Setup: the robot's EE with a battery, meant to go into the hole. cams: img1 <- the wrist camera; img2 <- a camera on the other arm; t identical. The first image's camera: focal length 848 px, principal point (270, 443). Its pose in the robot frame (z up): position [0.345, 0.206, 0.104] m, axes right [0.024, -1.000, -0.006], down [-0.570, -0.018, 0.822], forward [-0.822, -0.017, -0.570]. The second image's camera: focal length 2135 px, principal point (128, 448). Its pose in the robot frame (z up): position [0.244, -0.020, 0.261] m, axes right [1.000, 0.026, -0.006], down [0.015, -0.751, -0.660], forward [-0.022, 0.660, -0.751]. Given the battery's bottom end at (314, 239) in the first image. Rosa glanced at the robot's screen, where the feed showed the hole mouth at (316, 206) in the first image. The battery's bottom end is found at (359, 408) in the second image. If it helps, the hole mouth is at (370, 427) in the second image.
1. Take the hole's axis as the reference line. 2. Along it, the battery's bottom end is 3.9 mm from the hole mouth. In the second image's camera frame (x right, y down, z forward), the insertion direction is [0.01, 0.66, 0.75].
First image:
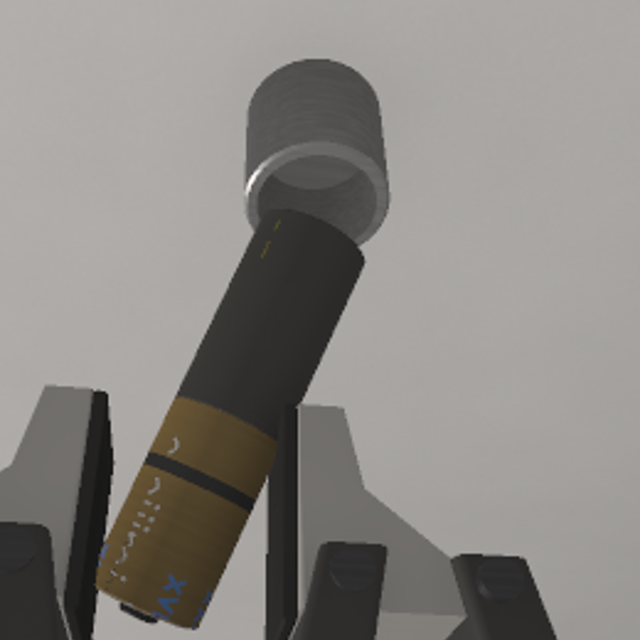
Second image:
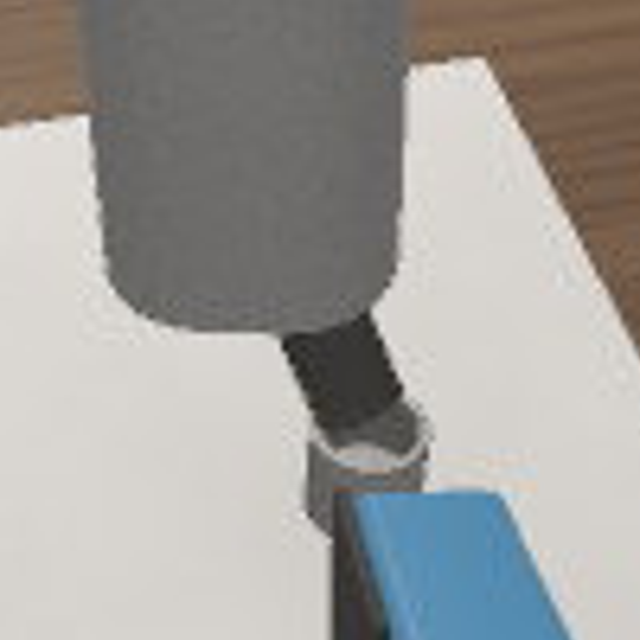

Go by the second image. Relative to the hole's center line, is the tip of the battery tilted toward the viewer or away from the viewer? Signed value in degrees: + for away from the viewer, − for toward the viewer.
-23
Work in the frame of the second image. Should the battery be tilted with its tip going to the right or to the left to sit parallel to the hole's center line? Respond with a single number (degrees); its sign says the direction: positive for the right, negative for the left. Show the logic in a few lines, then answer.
Tip at (359, 408)
10 mm back along its center line: (335, 351)
If it were straight, that would be at (364, 362)
The difference has a component of 30.8 px to the left
At about 6.73 px/mm, that's 30.8 / 6.73 = 4.6 mm
Its rear end leans asin(4.6 / 10) = 27° that way, so its tip points to the right
=> -27
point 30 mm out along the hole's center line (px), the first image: (323, 392)
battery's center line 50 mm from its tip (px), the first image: (141, 606)
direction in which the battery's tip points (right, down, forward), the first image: [0.41, -0.90, 0.14]
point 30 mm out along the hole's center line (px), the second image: (387, 286)
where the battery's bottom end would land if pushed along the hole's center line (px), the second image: (357, 425)
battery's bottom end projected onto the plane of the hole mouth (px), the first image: (313, 218)
